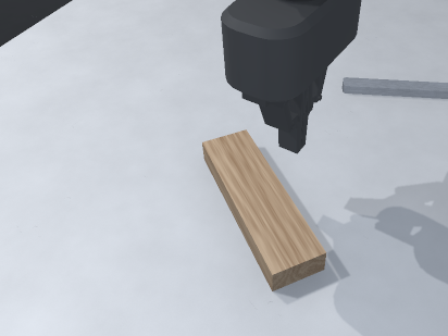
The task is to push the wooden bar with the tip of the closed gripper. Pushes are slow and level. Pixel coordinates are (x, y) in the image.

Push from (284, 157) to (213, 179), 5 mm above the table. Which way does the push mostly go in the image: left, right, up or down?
left

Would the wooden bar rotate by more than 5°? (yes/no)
yes
